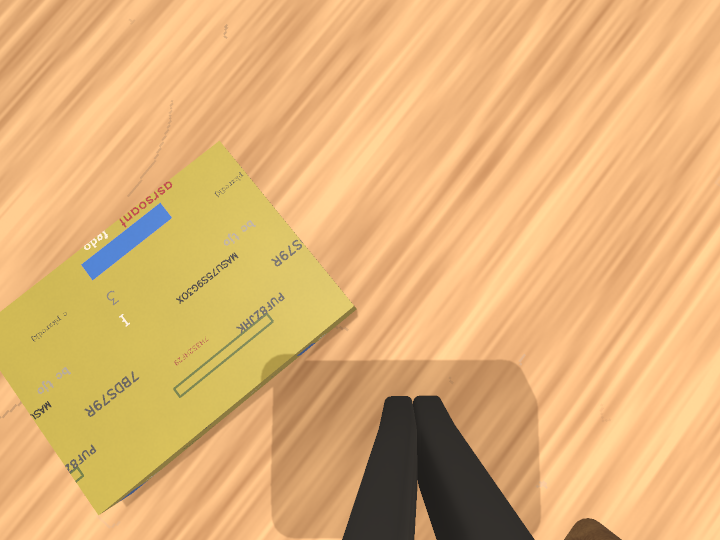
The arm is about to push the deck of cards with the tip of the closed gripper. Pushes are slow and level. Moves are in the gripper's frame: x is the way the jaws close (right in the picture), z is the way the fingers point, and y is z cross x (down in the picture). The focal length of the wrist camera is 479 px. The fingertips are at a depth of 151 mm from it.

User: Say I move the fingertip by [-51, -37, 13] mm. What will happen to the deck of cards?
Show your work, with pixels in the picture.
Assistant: The push goes from [413, 428] to [253, 308].
In the picture, it goes mostly left.
The center of mass is at [175, 320].
The push's line passes above the center of mass.
Pushing left, above the center of mass, turns it counterclockwise.
Answer: It slides, and turns counterclockwise by about 25° (seen from above).

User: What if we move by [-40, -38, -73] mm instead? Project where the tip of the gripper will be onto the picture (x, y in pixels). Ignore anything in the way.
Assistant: [180, 458]
